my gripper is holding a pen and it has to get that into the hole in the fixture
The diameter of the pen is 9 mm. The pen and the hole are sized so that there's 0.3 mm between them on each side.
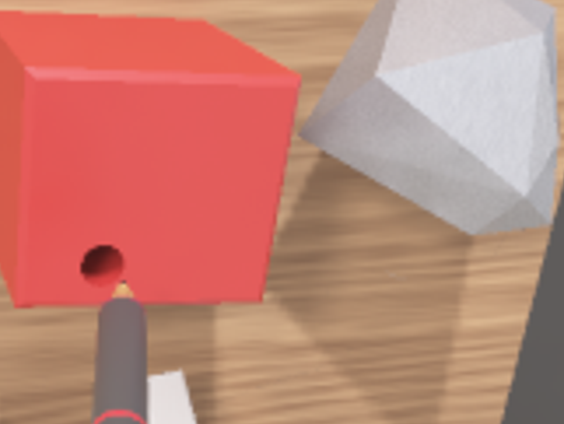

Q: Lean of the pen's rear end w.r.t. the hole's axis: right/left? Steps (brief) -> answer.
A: Leading end at [123, 282]
50 mm back along its center line: [120, 408]
If it were straight, that would be at [200, 402]
The difference has a component of 77.3 px left
At about 6.09 px/mm, that's 77.3 / 6.09 = 12.7 mm
Its rear end leans asin(12.7 / 50) = 15° that way, so its leading end points right
=> left

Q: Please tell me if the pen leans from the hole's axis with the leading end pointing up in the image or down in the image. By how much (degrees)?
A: 0°

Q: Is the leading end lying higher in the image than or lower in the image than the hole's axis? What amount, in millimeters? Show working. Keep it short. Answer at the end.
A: Leading end at [123, 282], hole at [102, 265]
Gap along the axis ≈ 18.1 mm
Pushed straight in, it lands at [102, 249]
Its miss has a component of 16.4 px up in the image
Scale that way ≈ 4.42 px/mm
Offset = 16.4 / 4.42 = 3.7 mm
=> 3.7 mm higher

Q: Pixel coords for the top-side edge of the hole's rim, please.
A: [102, 244]

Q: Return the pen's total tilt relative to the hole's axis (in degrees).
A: 15
